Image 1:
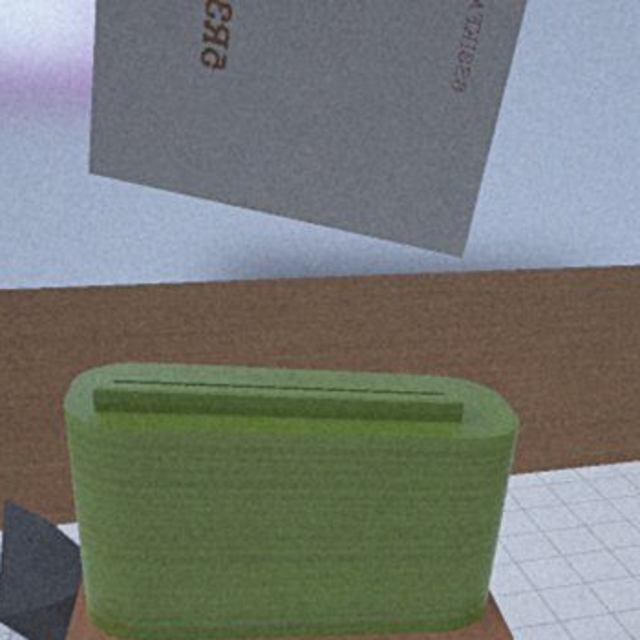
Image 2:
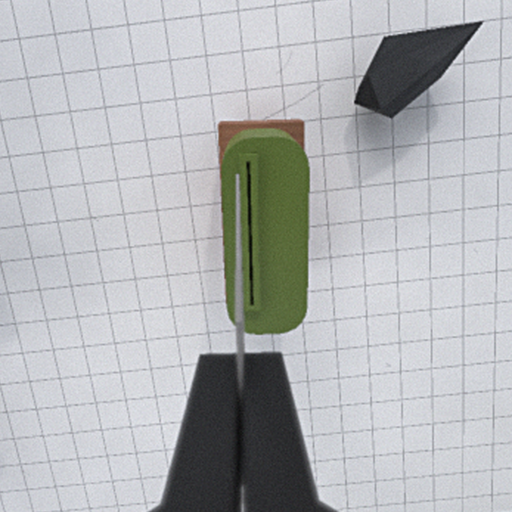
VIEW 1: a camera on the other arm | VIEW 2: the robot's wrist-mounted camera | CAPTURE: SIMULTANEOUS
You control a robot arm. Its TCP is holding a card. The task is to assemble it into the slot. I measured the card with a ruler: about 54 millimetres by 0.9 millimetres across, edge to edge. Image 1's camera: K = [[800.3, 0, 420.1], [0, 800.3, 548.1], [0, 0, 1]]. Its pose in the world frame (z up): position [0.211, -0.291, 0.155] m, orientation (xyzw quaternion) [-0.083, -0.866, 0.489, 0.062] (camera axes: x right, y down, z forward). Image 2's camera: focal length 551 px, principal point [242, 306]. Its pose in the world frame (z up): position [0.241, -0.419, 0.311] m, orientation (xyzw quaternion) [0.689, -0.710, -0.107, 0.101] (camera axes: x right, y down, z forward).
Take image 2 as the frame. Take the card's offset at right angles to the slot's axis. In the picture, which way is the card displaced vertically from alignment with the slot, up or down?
Up
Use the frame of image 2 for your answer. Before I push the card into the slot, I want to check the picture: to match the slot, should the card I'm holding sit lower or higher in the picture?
lower
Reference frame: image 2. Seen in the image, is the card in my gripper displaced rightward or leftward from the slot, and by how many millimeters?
Leftward, 3.5 mm
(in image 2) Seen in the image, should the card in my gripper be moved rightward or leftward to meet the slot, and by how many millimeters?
Rightward, 3.5 mm
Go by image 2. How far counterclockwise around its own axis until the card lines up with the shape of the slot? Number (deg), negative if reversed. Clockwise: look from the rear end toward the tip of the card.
0
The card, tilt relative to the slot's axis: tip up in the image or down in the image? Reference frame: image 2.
up
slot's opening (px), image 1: [287, 388]
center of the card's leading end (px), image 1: [288, 218]
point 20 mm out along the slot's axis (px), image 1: [290, 262]
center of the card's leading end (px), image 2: [240, 256]
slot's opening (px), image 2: [250, 237]
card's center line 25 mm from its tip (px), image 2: [240, 292]
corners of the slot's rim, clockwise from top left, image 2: [246, 164], [250, 164], [253, 302], [250, 302]
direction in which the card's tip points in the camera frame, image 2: [-0.01, -0.49, 0.87]
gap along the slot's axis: 26.9 mm
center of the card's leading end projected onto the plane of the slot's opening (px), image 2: [240, 235]
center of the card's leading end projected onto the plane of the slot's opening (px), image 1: [283, 395]
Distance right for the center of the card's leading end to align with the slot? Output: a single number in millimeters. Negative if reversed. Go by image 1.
0.6
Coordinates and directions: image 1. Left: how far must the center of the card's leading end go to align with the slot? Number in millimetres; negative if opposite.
-0.6
